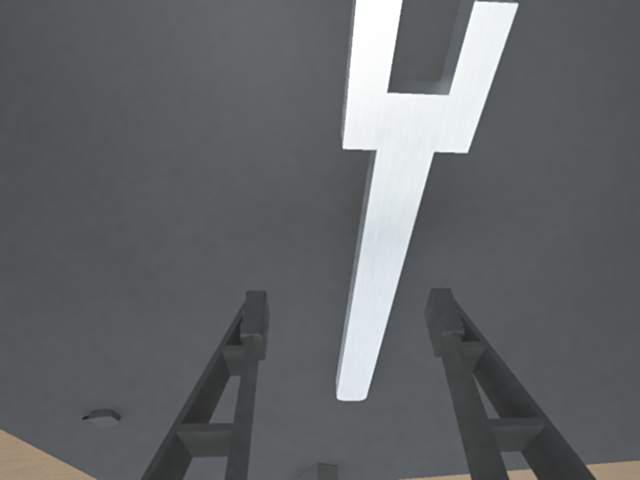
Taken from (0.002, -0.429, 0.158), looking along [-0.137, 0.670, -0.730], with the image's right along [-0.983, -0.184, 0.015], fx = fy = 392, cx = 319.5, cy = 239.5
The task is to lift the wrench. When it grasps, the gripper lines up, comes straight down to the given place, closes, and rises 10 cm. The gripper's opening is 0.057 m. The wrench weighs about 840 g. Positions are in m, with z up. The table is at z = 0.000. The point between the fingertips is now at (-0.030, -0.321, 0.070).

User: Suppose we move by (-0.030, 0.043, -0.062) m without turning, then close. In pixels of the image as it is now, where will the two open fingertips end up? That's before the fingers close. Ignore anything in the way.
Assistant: (324, 266) and (425, 265)

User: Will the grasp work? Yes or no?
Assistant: Yes
